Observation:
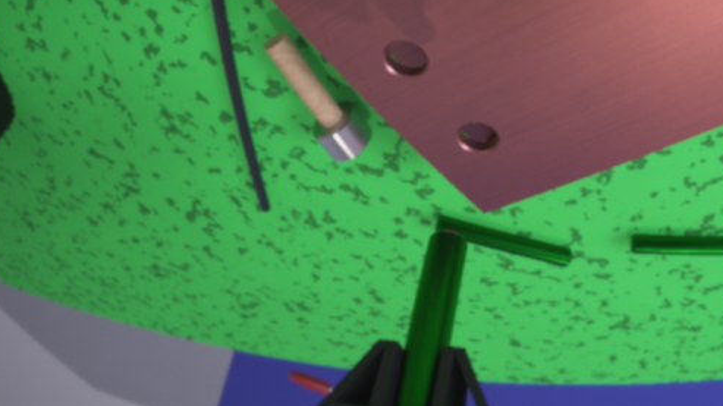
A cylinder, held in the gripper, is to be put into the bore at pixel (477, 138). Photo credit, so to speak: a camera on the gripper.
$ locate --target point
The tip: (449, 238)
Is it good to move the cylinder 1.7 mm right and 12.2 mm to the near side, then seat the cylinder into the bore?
Not yet. That move goes the wrong way. Move the cylinder 1.7 mm right and 12.2 mm to the far side. Then guide it straight in.
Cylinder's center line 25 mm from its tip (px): (420, 386)
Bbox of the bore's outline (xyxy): [457, 123, 498, 151]
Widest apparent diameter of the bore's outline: 41 px
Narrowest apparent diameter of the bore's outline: 28 px
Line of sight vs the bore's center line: 47 deg
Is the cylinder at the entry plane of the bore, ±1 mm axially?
No
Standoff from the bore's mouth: 33.7 mm
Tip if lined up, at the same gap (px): (453, 279)
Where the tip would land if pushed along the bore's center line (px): (478, 93)
